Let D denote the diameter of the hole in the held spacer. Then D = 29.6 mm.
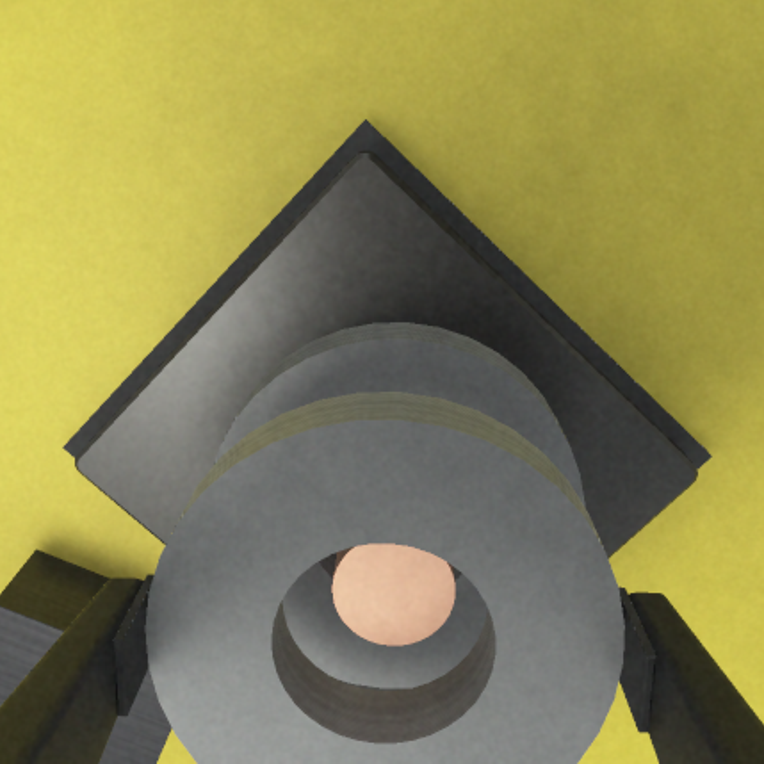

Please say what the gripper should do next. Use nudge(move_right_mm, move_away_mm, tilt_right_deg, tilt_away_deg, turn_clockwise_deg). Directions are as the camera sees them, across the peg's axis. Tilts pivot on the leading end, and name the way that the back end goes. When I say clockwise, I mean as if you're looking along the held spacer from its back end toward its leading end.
nudge(1.3, -1.4, 0, 0, 0)
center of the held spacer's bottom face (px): (384, 600)
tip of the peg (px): (393, 591)
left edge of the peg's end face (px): (332, 589)
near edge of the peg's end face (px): (395, 534)
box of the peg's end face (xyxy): [332, 534, 454, 645]
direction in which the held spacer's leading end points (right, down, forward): [0.03, -0.25, 0.97]
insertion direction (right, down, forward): [0.03, -0.25, 0.97]
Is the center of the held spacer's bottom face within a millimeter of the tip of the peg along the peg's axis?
yes
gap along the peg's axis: 0.0 cm
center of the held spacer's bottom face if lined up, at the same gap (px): (393, 591)
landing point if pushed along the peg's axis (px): (384, 599)
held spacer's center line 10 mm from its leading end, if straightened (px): (383, 639)
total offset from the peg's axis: 0.2 cm
